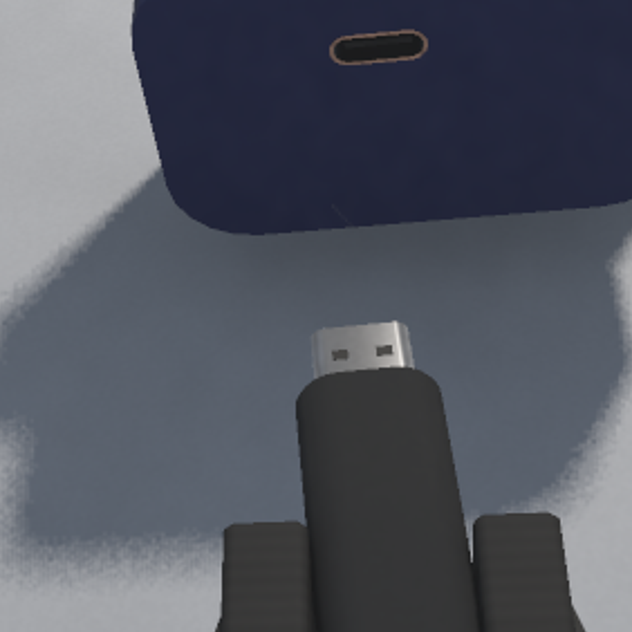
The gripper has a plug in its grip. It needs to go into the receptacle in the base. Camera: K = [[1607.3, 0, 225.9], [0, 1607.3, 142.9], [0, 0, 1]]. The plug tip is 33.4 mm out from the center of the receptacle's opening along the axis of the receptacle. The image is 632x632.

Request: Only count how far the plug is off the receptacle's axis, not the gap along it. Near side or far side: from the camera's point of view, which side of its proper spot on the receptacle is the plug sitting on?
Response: Far side
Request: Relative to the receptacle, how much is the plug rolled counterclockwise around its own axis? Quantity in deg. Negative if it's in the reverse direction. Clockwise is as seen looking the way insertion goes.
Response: -3
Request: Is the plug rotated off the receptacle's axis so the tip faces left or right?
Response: left
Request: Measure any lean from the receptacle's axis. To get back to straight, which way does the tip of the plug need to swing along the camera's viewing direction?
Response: Toward the camera
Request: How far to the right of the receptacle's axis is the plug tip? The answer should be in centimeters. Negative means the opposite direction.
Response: -0.32
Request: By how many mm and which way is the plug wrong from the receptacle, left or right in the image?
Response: 3.2 mm left
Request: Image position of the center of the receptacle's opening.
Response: (378, 47)
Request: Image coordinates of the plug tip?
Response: (358, 333)
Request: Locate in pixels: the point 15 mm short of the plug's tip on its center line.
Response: (378, 476)
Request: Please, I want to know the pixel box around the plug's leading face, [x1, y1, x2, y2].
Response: [310, 319, 407, 346]
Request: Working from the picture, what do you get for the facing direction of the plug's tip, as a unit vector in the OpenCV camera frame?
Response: [-0.04, -0.65, 0.76]
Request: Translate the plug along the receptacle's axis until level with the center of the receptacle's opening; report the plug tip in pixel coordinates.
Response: (346, 69)
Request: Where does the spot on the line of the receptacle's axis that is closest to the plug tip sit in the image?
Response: (396, 312)
